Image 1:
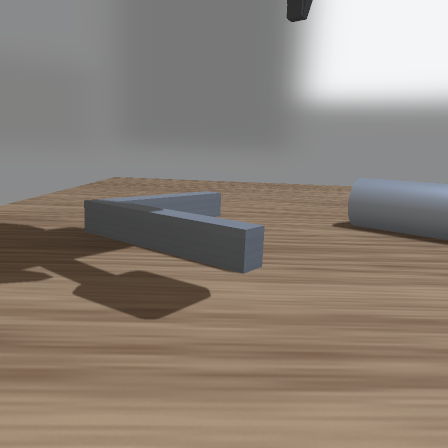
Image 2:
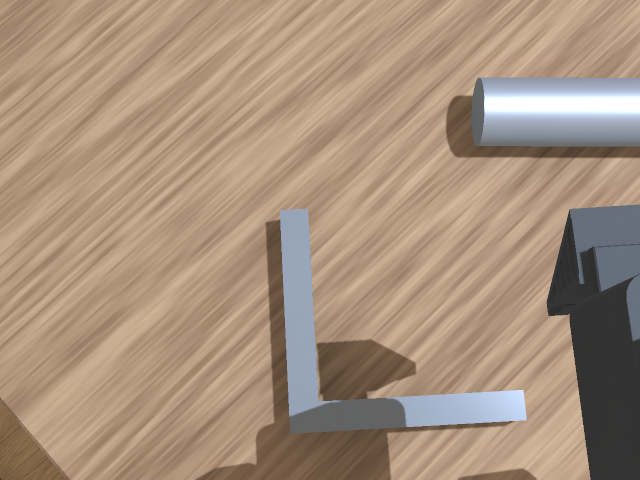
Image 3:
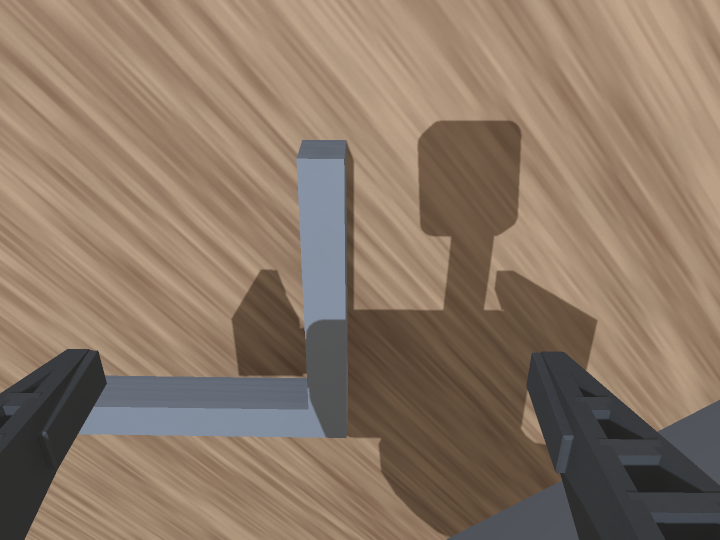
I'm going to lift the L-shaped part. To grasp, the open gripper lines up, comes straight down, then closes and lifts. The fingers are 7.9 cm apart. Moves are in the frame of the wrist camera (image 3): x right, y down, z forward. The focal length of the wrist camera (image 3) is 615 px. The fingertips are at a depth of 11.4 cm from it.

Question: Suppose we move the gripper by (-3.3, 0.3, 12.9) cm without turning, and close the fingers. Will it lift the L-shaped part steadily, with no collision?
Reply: Yes

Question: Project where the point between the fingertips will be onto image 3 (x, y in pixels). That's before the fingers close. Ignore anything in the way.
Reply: (255, 324)

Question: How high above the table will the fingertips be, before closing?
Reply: 0.7 cm

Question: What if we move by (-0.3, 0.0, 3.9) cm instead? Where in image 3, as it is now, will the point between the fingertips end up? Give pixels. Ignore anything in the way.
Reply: (313, 342)

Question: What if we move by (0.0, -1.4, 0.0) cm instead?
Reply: (314, 290)

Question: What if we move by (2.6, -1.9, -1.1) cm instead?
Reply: (463, 266)

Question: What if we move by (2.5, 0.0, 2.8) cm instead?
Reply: (433, 348)

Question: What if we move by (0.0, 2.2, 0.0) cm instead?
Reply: (314, 483)

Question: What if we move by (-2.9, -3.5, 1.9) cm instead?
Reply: (188, 192)

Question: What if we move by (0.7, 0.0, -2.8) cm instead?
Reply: (350, 399)
